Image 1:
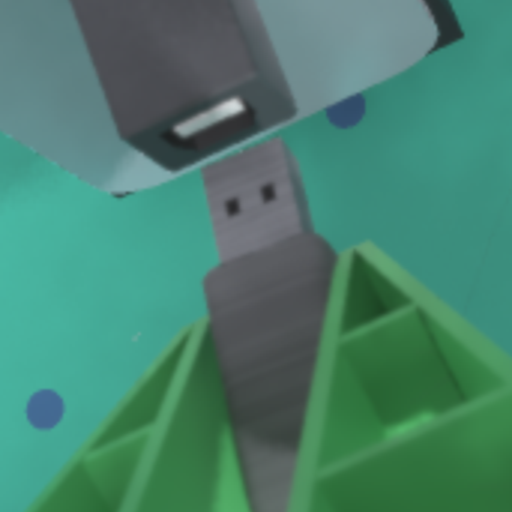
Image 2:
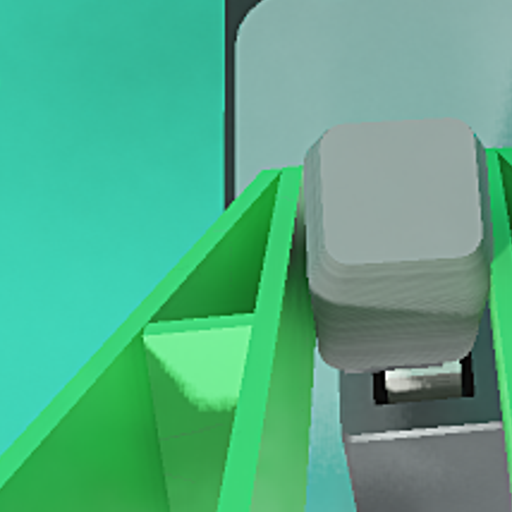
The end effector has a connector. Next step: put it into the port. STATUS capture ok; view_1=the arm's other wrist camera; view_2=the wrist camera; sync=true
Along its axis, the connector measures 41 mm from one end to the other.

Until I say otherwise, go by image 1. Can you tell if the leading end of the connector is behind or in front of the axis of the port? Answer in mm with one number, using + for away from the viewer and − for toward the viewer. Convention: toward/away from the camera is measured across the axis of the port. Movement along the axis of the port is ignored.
-0.1
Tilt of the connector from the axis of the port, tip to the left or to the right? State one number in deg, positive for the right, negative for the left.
7
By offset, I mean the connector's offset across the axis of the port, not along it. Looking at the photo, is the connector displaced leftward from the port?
No
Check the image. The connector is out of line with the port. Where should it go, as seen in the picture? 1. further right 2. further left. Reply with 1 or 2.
2
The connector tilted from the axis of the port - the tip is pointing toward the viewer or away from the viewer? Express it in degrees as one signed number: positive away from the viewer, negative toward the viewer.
16
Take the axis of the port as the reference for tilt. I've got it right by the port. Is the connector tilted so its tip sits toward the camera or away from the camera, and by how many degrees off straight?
Tip away from the camera, 16°
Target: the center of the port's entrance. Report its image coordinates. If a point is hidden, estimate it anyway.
(212, 127)
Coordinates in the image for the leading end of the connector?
(255, 170)
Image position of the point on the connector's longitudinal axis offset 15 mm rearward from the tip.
(285, 303)
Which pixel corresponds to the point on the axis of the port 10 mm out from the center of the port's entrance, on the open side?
(248, 222)
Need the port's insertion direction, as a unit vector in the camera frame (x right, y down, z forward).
[-0.36, -0.90, 0.24]
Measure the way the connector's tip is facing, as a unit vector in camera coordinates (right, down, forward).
[-0.21, -0.84, 0.50]
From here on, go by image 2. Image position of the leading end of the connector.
(391, 326)
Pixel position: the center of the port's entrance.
(421, 359)
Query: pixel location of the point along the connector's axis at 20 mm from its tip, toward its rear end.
(395, 271)
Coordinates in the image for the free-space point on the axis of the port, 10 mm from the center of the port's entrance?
(415, 301)
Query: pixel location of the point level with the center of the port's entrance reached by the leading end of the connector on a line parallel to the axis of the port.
(395, 357)
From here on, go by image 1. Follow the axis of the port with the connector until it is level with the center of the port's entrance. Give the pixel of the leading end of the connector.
(235, 118)
